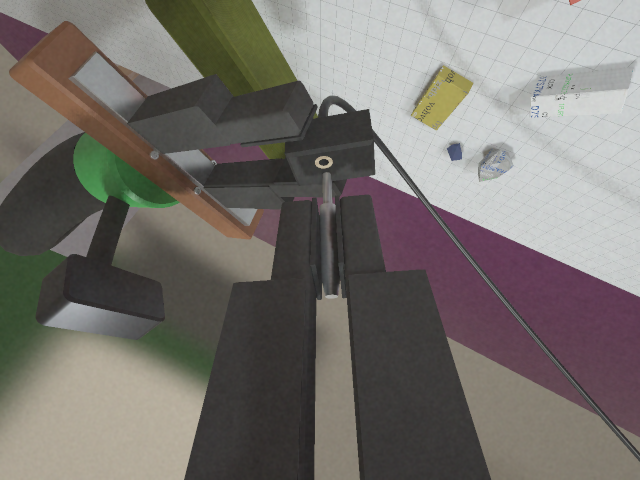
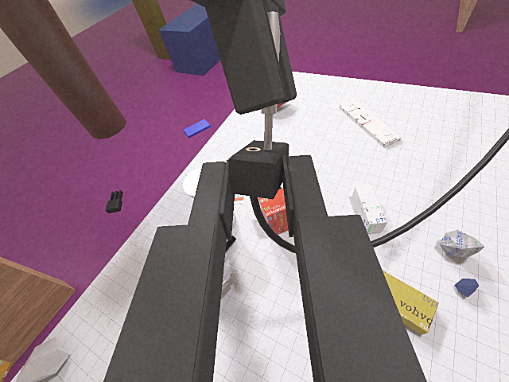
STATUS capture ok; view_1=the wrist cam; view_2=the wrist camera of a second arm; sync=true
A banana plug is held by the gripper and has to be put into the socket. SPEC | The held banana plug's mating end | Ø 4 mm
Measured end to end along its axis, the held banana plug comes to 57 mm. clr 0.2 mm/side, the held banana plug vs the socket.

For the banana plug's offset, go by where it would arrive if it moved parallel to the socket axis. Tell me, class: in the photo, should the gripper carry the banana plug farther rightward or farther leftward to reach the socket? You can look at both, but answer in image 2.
It should carry it farther leftward.

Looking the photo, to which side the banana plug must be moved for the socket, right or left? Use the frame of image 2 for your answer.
Left

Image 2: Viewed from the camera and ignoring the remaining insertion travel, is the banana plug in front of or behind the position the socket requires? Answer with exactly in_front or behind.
in_front

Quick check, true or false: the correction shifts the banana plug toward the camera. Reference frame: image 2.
False

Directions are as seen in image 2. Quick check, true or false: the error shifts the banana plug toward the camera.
True
